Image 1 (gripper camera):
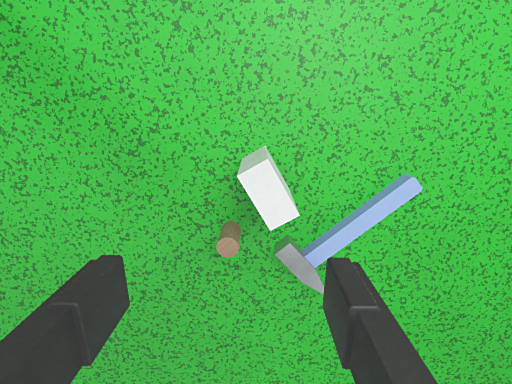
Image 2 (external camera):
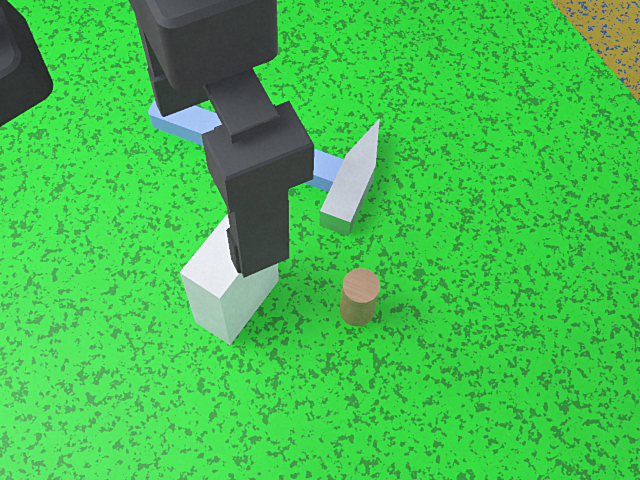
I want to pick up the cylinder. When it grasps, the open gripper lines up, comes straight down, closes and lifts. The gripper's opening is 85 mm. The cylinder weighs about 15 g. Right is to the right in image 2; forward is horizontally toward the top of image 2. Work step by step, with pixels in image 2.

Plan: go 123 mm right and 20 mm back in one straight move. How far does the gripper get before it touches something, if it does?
Path of the gripper's tip: (219, 175) to (474, 215)
Height above the table: 225 mm to 225 mm
Nothing is in the way.
Answer: All the way
